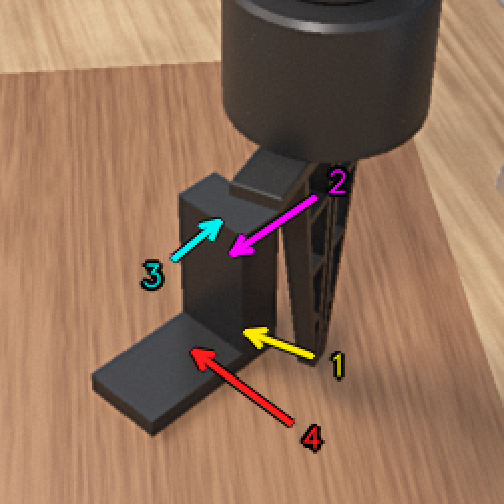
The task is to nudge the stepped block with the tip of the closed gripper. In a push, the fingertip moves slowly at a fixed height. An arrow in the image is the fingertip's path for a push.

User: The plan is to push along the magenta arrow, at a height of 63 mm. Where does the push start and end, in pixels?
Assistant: From (314, 197) to (233, 252)

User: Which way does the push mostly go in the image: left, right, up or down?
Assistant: left

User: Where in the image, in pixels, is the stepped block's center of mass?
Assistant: (214, 296)

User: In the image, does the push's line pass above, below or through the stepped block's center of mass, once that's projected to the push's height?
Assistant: Below it

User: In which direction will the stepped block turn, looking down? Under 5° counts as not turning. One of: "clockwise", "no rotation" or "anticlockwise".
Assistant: clockwise
